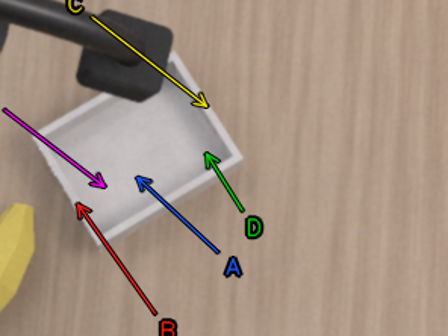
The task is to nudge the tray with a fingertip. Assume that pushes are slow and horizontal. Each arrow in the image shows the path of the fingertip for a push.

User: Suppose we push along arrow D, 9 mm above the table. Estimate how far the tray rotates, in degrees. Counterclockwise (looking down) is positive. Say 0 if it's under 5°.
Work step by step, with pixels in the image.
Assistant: The push goes from [242, 210] to [206, 154].
In the image, it goes mostly up.
The center of mass is at [138, 152].
The push's line passes right of the center of mass.
Pushing up, right of the center of mass, turns it counterclockwise.
Answer: 19
